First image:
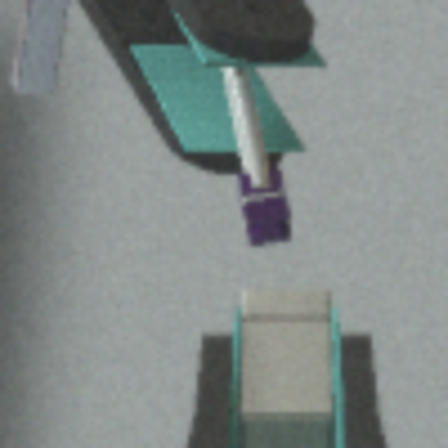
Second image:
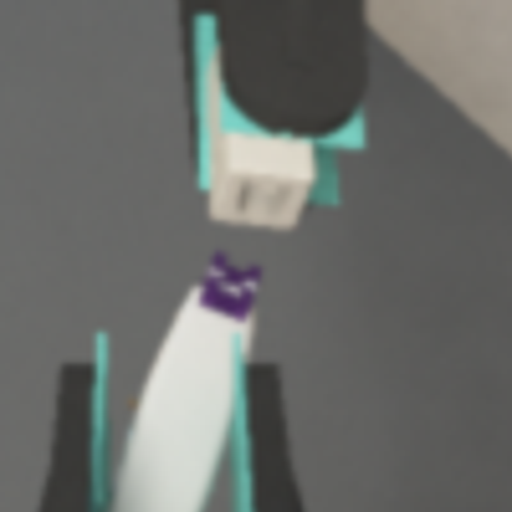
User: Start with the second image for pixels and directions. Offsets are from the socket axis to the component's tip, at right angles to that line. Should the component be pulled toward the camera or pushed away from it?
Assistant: pushed
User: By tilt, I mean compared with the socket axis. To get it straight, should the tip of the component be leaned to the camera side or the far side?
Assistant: Lean it 14° to the camera side.
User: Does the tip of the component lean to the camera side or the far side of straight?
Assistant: It leans to the far side, by 14°.
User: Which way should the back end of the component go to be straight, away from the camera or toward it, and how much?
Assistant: Away from the camera, 14 degrees.
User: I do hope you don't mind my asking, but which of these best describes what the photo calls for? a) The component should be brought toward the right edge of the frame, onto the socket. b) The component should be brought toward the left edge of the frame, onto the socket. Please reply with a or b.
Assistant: a
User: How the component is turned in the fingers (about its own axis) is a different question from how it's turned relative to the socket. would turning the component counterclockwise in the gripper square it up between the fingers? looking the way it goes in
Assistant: yes
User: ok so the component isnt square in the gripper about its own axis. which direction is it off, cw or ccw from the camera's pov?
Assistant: cw
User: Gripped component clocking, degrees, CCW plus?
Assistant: -17°
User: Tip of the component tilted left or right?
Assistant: Right
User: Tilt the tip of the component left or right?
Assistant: Left
